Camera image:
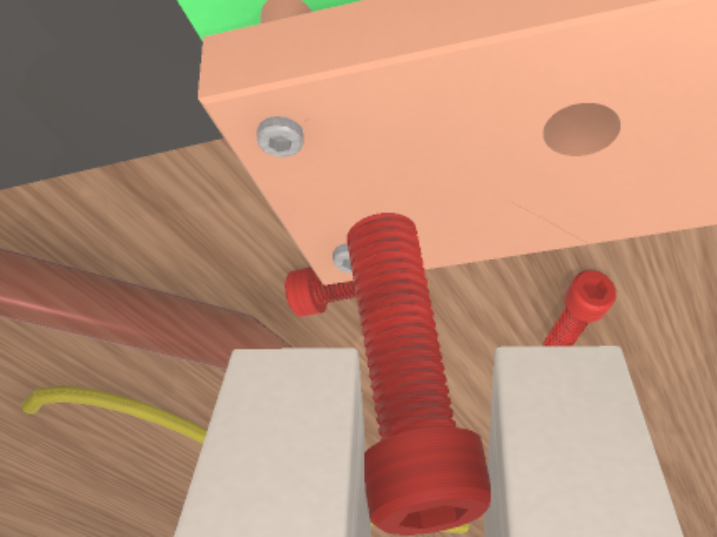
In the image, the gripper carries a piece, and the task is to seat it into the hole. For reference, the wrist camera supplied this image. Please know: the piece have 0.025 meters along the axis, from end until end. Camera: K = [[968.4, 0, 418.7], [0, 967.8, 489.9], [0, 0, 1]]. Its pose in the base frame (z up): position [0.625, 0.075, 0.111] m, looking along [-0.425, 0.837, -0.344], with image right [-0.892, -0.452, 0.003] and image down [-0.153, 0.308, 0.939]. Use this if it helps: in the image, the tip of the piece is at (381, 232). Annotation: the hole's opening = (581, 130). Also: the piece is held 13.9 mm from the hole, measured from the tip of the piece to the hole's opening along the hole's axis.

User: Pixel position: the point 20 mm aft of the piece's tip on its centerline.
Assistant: (422, 458)
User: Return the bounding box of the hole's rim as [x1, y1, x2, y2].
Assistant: [542, 103, 620, 156]
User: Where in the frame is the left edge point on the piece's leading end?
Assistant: (346, 239)
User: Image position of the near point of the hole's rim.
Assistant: (584, 102)
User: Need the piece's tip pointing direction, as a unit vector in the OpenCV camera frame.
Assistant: [-0.17, -0.93, 0.32]
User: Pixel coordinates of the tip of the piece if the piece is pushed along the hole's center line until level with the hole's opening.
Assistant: (382, 97)
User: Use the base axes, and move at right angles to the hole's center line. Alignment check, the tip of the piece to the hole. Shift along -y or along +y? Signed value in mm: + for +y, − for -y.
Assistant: -4.4
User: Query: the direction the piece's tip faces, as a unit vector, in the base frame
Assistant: [0.16, 0.05, -0.99]
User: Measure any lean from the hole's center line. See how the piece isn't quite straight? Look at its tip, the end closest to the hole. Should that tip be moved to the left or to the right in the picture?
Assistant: Right
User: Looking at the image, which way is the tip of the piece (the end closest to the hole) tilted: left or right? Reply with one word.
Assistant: left
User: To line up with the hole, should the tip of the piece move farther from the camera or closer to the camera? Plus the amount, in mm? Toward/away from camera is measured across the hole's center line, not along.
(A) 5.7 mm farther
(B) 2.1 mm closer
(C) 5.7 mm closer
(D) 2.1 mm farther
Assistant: A
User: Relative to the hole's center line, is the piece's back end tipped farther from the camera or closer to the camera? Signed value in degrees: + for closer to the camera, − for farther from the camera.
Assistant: -2
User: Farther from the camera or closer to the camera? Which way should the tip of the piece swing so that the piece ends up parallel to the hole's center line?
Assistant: farther
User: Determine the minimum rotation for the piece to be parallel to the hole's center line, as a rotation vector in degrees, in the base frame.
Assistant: [-3, 9, 0]
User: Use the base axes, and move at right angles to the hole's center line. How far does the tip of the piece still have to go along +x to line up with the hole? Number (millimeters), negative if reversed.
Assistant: -17.9
